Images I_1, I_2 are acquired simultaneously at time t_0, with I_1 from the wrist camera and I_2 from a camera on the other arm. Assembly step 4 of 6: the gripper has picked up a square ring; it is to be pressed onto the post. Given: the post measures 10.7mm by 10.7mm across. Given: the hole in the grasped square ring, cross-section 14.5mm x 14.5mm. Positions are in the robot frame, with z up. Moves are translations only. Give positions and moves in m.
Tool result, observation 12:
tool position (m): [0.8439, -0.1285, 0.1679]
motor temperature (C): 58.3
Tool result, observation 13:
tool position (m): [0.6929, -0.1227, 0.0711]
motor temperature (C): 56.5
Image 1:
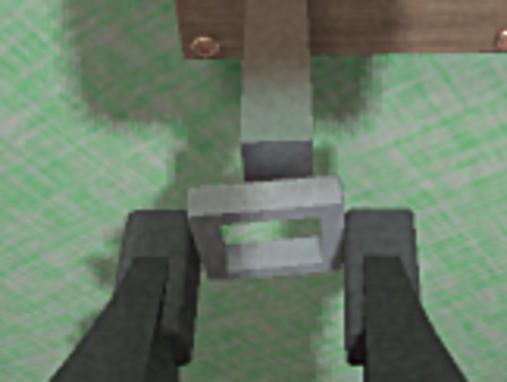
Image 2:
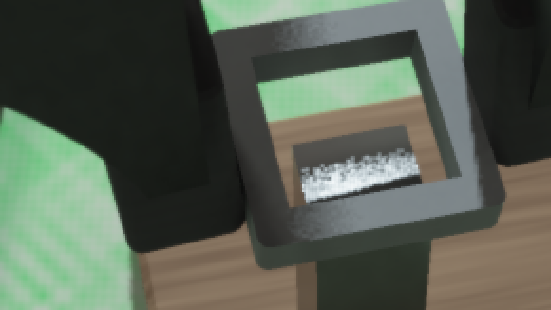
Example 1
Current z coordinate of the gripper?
0.0711
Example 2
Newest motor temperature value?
56.5 C
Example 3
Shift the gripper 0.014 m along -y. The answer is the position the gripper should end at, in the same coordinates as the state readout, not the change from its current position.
[0.6929, -0.1367, 0.0711]
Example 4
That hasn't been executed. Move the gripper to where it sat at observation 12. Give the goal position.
[0.8439, -0.1285, 0.1679]
